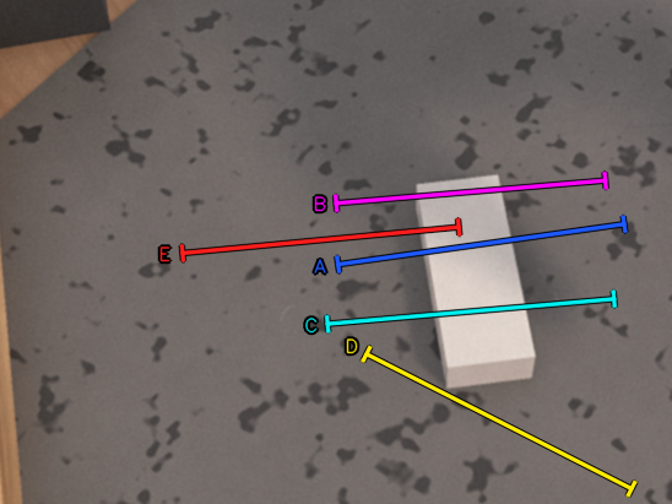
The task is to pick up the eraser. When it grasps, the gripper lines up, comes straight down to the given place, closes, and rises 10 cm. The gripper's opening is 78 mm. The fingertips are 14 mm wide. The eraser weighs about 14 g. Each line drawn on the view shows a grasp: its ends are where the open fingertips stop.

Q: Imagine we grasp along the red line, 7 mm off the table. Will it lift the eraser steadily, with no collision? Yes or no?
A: No
